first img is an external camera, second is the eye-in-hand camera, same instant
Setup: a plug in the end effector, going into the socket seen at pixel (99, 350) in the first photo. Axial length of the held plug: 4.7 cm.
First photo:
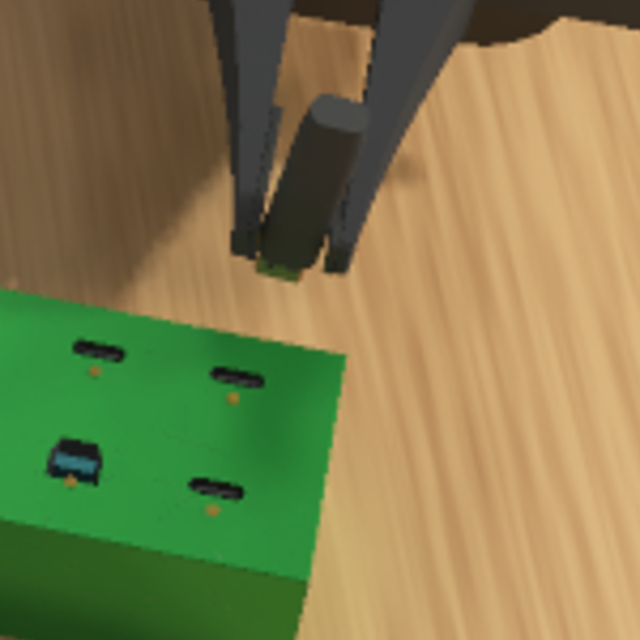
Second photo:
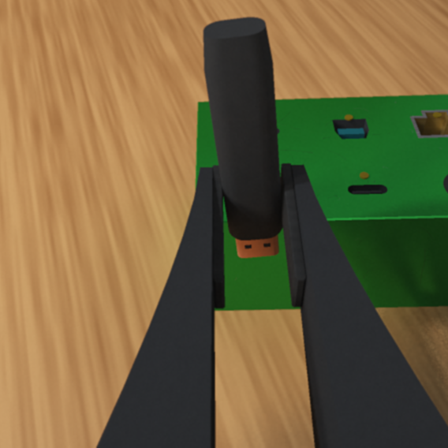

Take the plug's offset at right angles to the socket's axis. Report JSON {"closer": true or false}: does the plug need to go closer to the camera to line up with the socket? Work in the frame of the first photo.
{"closer": true}
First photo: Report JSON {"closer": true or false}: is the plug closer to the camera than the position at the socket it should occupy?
{"closer": false}
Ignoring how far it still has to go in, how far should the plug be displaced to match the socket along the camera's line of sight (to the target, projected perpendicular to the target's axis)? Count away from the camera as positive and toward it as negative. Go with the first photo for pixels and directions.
-20 mm
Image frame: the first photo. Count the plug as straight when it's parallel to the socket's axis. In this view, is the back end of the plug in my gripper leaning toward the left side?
No
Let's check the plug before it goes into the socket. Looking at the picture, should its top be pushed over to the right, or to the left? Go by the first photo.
Left
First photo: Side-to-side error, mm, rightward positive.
26 mm
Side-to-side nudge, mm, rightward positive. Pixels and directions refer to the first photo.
-26 mm
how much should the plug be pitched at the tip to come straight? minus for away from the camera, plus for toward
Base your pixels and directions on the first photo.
+4°
